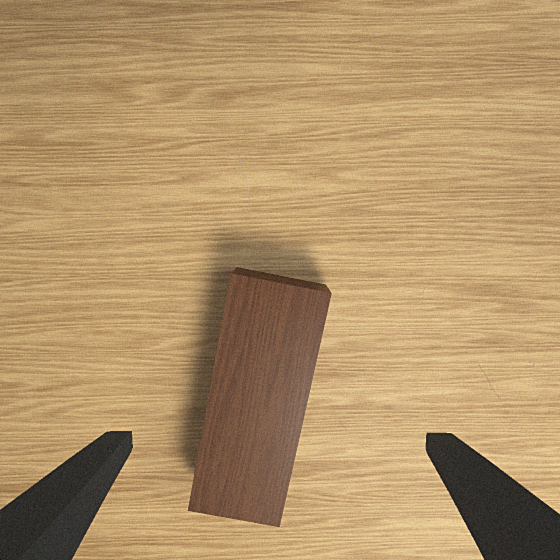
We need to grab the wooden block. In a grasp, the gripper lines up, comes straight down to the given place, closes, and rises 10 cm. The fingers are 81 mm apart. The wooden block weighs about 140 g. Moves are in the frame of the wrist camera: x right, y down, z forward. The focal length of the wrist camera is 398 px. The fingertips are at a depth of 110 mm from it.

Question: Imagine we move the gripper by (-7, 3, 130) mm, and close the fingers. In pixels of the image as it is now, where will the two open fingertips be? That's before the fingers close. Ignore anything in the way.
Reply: (199, 357) and (334, 358)

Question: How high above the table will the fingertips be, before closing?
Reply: 11 mm

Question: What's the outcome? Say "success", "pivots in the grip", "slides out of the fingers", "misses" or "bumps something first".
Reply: success
